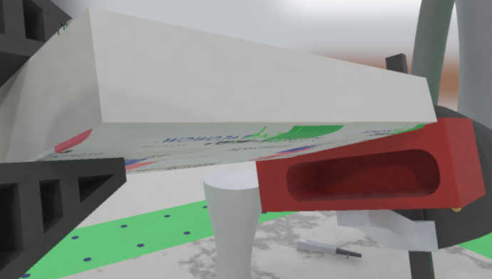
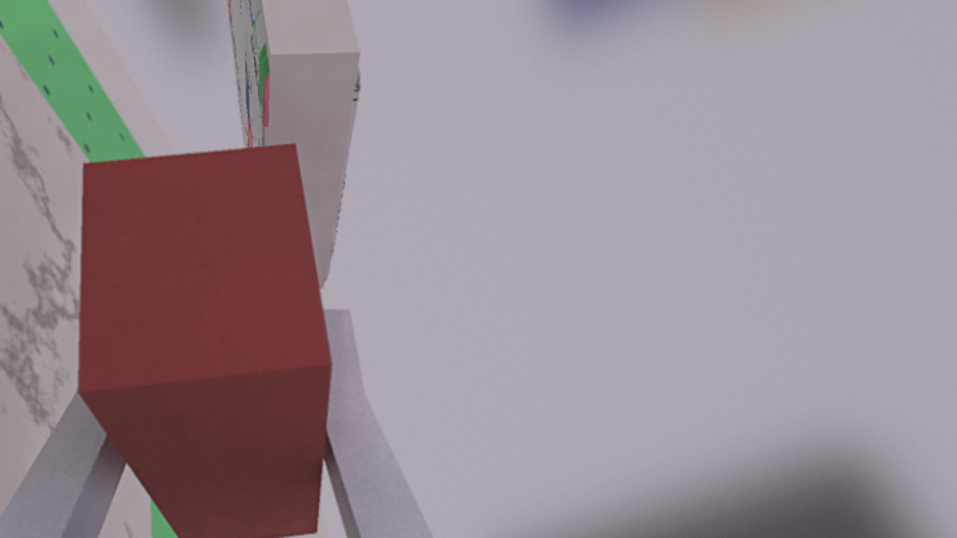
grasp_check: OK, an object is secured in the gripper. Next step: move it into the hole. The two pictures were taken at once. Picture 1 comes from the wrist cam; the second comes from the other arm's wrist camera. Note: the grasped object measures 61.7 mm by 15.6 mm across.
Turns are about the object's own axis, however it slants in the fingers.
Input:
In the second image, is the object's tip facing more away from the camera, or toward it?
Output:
toward
